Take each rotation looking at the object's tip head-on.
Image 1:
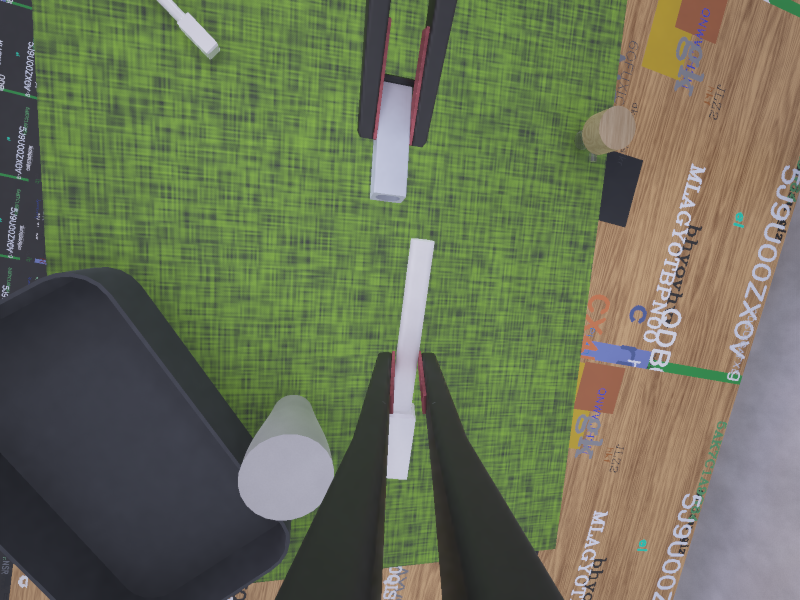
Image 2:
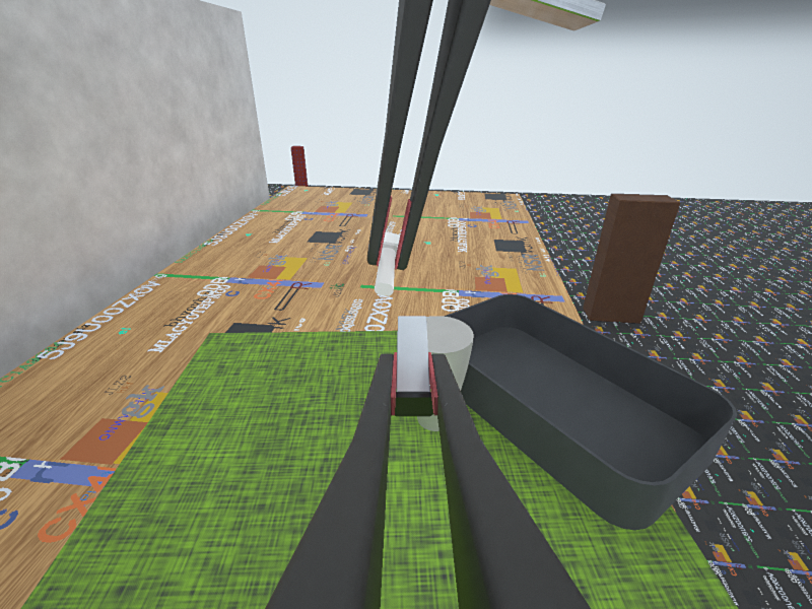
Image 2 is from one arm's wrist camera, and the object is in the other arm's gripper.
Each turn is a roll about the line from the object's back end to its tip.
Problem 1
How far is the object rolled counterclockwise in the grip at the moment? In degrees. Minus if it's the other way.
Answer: 1
